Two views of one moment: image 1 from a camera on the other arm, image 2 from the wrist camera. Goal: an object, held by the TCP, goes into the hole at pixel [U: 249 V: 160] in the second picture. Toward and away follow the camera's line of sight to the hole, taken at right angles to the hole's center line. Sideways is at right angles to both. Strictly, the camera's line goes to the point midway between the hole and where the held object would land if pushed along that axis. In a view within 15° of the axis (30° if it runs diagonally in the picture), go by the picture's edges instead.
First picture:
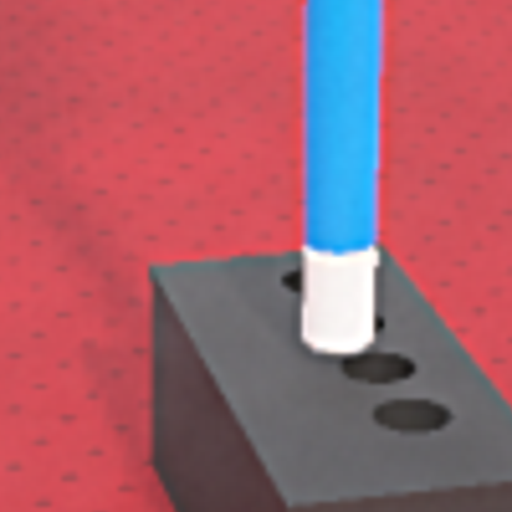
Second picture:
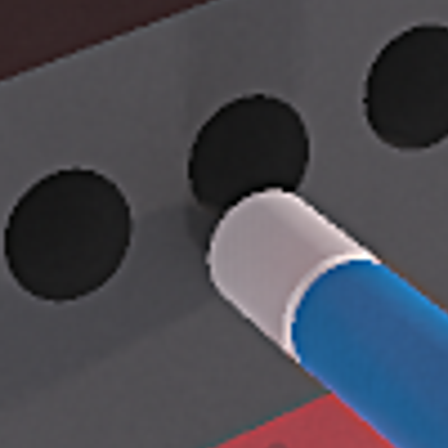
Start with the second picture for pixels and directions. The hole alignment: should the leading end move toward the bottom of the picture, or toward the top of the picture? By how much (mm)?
up, 4 mm

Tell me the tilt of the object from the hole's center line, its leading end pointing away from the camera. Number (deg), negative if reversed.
-1

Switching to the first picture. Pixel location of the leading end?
(337, 343)

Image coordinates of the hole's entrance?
(378, 367)

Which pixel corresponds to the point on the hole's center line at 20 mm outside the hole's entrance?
(385, 210)

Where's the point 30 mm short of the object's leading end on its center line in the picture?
(342, 101)

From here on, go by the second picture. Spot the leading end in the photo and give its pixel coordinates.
(258, 243)

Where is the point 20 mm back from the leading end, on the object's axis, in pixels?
(401, 363)

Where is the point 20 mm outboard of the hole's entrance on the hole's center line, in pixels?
(389, 266)

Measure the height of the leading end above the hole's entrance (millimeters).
3 mm

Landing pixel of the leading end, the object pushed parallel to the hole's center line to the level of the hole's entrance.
(240, 229)

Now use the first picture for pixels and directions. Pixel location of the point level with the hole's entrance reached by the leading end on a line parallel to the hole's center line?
(337, 365)
